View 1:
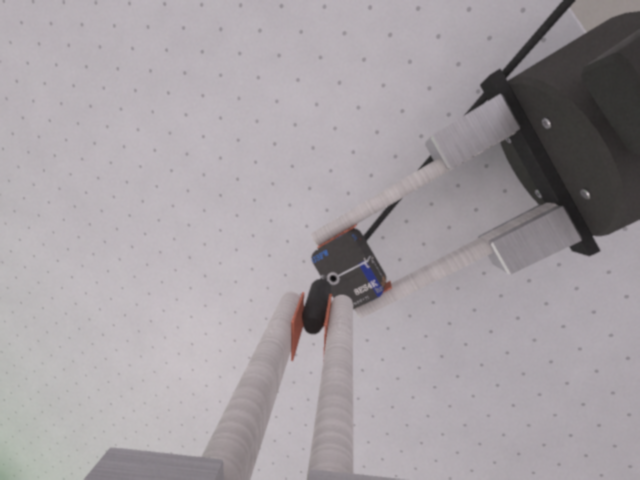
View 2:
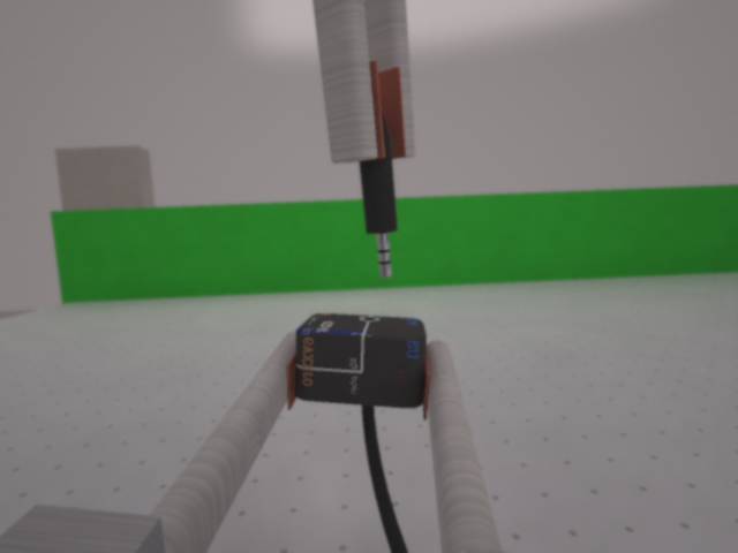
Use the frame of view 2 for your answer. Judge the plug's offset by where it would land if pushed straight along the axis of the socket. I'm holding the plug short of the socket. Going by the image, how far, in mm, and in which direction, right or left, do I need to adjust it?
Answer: 5 mm, left
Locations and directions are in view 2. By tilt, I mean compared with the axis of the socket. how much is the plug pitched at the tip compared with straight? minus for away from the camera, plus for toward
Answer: -7.9°
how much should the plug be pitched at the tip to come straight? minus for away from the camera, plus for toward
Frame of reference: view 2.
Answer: +7.9°
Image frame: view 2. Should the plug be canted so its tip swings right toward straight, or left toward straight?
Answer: Left
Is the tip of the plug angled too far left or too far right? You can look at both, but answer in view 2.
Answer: Too far right
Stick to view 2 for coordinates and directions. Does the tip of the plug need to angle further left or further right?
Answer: Further left
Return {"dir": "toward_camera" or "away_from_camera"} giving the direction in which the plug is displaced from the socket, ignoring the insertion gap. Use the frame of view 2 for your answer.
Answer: {"dir": "toward_camera"}
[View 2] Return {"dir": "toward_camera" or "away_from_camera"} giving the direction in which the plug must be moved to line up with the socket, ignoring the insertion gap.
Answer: {"dir": "away_from_camera"}
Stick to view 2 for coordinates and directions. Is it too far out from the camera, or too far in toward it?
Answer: Too far in toward the camera, 2 mm.
